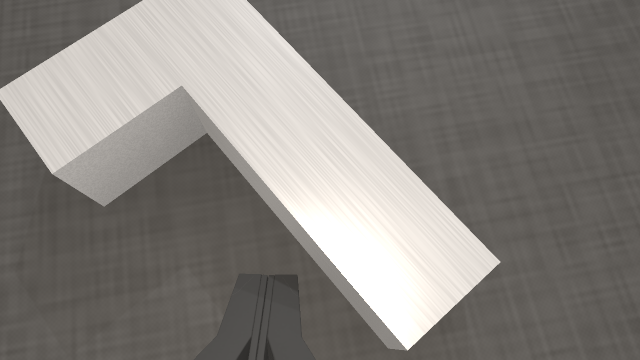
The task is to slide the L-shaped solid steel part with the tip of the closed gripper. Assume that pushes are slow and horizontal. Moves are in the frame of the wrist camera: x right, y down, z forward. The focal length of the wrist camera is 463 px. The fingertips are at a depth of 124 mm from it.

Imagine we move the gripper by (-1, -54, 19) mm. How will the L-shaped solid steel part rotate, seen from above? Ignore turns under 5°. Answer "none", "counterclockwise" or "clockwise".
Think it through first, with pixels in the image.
The push goes from (269, 295) to (274, 104).
In the image, it goes mostly up.
The center of mass is at (248, 140). Projected to the push's height, it's at (251, 147).
The push's line passes right of the center of mass.
Pushing up, right of the center of mass, turns it counterclockwise.
Answer: counterclockwise

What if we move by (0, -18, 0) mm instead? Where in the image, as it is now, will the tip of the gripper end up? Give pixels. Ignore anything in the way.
(269, 229)
